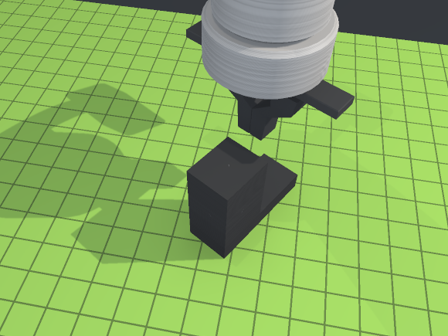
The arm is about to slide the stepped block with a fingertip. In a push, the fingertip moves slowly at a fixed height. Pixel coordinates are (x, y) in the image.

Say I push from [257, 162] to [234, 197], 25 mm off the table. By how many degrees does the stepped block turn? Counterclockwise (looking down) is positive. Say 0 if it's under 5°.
0
